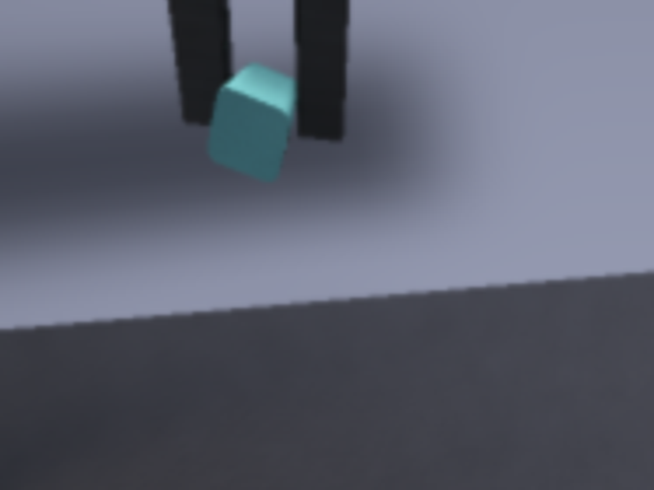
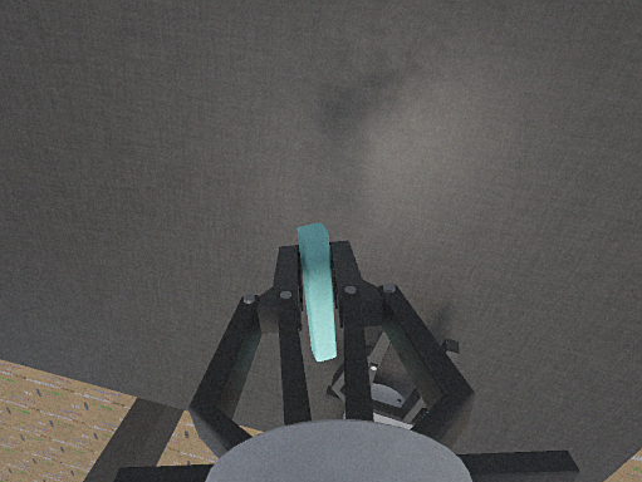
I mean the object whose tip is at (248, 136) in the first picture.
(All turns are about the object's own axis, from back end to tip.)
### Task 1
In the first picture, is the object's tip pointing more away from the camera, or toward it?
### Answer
toward
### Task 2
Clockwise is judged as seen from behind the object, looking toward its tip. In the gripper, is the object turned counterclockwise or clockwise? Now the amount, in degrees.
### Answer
counterclockwise, 15°
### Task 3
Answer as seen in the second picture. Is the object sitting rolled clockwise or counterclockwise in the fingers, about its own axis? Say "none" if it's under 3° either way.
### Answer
counterclockwise
